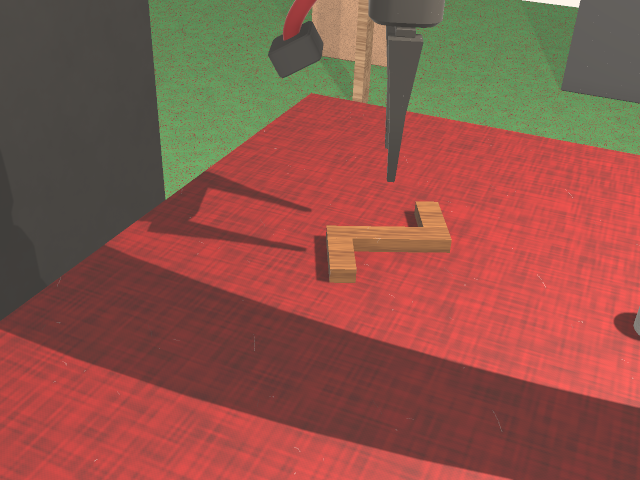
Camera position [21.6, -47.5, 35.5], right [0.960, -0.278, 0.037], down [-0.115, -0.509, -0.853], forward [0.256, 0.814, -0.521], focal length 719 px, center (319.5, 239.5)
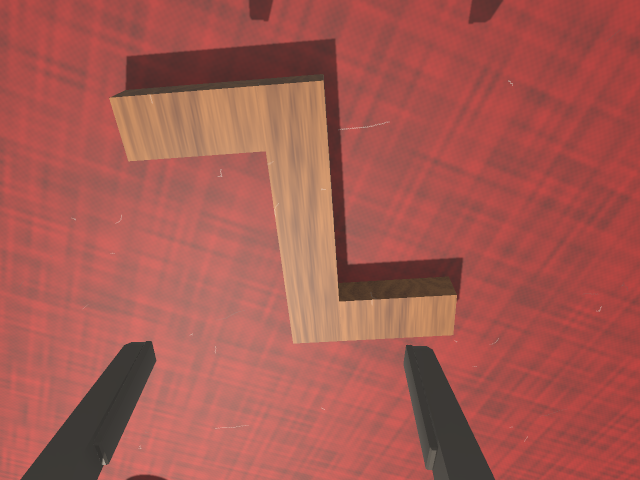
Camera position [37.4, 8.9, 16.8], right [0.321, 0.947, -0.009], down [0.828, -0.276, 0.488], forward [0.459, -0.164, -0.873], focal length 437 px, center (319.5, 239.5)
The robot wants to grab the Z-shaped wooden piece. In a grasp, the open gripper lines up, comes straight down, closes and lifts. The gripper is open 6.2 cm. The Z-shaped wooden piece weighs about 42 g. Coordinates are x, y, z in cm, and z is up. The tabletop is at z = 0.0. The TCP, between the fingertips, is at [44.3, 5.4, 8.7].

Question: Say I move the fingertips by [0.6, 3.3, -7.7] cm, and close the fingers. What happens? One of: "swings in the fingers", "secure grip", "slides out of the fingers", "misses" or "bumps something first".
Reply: bumps something first

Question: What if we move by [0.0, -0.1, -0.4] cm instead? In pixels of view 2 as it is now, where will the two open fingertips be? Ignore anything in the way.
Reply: [155, 341] and [398, 345]

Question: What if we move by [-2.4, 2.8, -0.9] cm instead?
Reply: [223, 220] and [492, 224]
